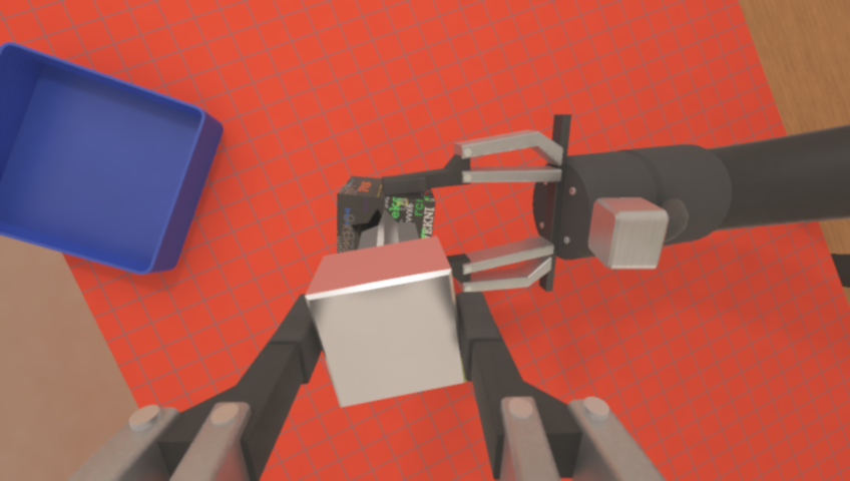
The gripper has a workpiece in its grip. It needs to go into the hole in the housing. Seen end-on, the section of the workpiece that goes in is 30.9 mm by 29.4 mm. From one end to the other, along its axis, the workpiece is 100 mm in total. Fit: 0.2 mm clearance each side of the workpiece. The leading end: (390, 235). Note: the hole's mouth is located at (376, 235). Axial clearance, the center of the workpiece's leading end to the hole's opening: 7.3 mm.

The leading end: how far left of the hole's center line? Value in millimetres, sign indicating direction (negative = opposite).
-8
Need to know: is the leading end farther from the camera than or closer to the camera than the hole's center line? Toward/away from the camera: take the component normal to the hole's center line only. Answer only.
closer
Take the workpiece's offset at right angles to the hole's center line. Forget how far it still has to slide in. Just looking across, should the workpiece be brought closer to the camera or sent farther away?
farther away
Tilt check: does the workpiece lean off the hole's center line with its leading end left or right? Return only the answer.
left
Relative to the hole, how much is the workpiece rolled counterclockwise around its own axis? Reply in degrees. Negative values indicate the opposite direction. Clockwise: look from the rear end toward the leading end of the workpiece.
14
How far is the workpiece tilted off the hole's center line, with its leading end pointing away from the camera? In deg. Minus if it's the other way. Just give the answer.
2
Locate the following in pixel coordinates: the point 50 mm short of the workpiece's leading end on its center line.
(390, 272)
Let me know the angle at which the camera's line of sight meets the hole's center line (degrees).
20°
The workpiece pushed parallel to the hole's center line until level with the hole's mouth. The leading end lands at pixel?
(390, 231)
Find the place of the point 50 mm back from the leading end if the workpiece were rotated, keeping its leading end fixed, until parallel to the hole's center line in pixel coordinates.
(385, 274)
